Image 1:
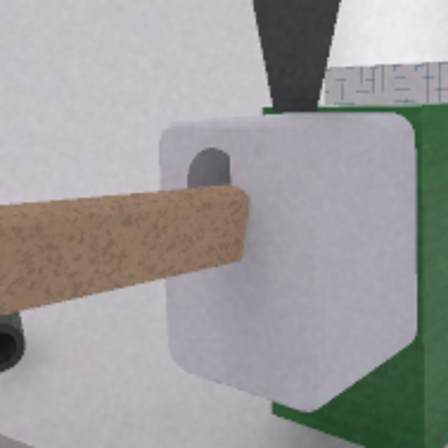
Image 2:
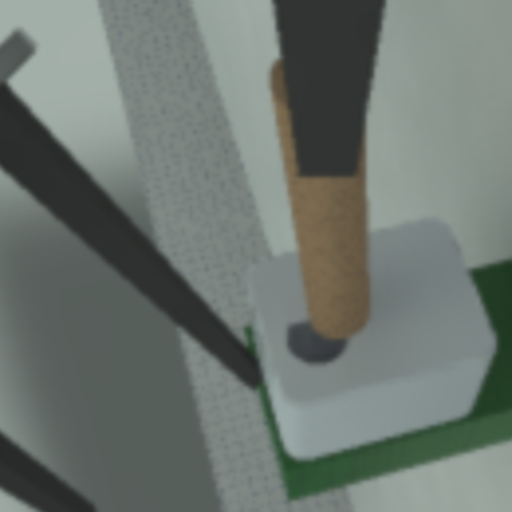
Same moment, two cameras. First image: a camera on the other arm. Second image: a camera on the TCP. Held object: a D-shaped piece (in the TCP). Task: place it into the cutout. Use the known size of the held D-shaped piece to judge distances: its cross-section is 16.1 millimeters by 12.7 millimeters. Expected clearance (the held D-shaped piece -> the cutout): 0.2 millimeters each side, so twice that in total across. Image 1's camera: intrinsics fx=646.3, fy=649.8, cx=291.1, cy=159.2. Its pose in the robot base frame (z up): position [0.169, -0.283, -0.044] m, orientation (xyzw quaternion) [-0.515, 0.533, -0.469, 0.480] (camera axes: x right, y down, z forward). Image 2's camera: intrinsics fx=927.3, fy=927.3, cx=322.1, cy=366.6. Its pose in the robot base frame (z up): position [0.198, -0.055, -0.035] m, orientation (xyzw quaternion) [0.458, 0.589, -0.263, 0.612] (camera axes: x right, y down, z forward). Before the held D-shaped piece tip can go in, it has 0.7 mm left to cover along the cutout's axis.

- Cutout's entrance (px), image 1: x=214, y=186
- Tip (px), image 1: x=230, y=223
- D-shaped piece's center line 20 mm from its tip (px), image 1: x=155, y=235
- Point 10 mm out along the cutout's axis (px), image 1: x=179, y=193
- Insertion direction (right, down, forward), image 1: [0.60, -0.10, 0.79]
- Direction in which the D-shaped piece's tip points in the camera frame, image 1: [0.62, -0.03, 0.79]
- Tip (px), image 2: x=339, y=311
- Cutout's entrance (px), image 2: x=317, y=335
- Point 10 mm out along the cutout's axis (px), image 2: x=317, y=317
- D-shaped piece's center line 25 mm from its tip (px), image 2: x=334, y=264
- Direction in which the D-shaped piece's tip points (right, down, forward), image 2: [0.06, 0.38, 0.92]
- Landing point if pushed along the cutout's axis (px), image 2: x=339, y=312
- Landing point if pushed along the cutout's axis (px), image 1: x=232, y=223
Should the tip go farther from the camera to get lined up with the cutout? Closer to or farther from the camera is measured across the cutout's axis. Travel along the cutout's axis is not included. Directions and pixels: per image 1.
Yes
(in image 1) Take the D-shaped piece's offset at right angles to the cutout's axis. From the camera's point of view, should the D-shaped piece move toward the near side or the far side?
Toward the far side.
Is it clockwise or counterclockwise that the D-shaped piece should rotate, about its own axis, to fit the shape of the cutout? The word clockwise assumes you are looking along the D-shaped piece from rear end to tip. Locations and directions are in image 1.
Counterclockwise
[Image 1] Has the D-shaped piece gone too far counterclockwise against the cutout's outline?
No
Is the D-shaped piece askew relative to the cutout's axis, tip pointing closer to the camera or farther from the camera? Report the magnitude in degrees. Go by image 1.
0 deg
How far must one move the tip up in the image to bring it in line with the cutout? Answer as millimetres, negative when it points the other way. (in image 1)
8.3
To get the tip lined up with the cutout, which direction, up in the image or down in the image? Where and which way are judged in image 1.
Up
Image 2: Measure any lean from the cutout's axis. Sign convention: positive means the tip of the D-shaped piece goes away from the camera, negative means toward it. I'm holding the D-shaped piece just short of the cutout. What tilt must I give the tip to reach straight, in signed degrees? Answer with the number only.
-2
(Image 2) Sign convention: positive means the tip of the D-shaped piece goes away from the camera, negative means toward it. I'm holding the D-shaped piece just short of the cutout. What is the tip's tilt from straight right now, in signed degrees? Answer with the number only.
2
